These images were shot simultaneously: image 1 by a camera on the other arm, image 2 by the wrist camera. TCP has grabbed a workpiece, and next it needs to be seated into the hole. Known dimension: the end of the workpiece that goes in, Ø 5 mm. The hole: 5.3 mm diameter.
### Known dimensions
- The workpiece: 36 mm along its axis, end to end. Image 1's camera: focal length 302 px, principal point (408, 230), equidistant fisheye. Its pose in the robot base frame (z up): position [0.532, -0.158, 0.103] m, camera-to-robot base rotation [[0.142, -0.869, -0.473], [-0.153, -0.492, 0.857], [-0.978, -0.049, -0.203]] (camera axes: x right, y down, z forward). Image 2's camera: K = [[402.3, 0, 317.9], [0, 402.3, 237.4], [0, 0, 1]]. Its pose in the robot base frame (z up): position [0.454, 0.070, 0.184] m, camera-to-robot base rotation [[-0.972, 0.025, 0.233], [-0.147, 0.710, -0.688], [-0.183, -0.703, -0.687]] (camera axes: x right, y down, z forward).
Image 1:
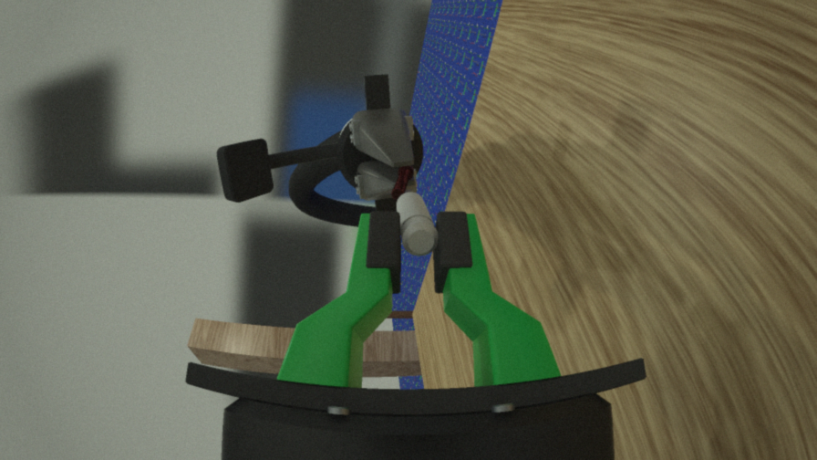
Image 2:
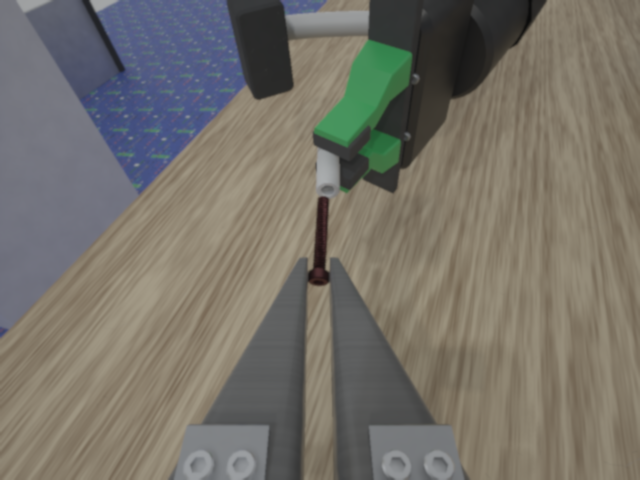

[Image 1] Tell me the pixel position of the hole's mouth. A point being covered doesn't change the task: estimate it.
(410, 205)

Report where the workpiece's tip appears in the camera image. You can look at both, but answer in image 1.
(397, 194)

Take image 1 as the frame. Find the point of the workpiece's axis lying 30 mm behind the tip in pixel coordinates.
(405, 174)

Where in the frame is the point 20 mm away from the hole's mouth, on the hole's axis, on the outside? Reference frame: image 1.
(405, 190)

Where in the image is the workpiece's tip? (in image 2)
(323, 199)

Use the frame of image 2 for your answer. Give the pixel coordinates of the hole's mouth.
(327, 191)

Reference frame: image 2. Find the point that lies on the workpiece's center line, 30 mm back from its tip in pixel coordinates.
(319, 266)

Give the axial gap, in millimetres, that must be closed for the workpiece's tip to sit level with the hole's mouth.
9.1 mm

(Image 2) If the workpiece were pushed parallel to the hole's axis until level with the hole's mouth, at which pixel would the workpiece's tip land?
(323, 183)

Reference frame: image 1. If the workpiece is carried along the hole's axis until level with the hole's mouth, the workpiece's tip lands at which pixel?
(398, 201)

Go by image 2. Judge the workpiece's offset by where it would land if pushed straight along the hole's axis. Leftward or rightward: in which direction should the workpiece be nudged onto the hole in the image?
Rightward

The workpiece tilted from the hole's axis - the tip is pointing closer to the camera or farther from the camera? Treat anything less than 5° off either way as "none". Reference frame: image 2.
Closer

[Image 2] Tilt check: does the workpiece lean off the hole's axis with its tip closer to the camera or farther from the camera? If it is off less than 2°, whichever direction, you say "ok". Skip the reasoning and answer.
Closer

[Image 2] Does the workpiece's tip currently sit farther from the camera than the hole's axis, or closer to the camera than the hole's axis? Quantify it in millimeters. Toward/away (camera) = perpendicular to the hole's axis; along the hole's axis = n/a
Closer, 4.0 mm

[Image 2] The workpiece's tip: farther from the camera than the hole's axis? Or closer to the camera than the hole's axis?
Closer

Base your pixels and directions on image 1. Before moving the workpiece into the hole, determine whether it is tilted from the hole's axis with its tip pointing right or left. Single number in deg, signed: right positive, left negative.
-10

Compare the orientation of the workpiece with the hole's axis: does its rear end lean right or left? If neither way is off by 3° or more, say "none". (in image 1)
Right
